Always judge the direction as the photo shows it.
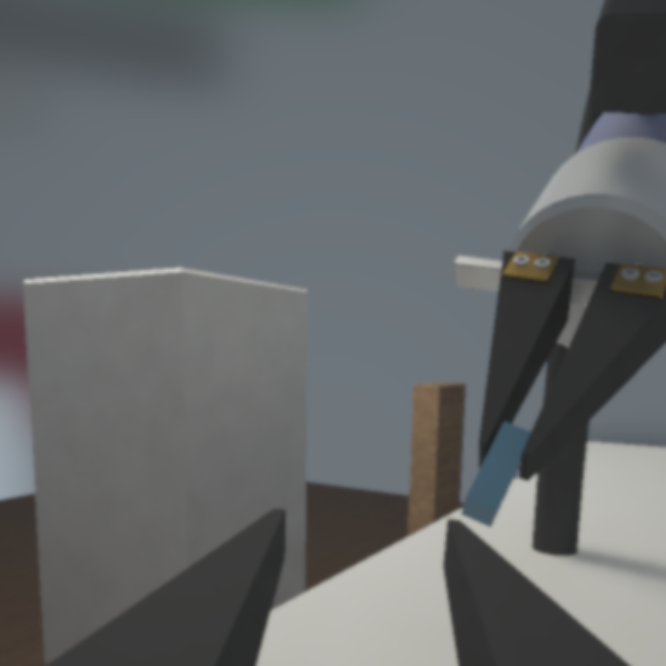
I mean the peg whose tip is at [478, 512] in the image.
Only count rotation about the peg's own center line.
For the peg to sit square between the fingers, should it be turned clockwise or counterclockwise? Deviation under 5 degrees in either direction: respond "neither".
counterclockwise
